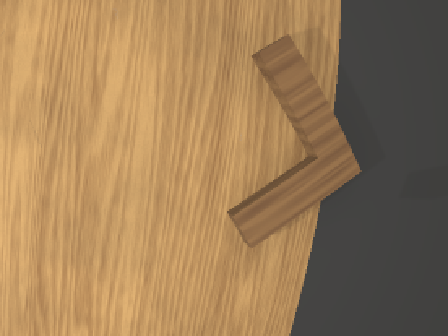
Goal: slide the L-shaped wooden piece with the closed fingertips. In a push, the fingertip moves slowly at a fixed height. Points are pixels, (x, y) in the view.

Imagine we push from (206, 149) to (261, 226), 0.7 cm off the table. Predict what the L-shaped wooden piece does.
It slides, and turns counterclockwise by about 25° (seen from above).
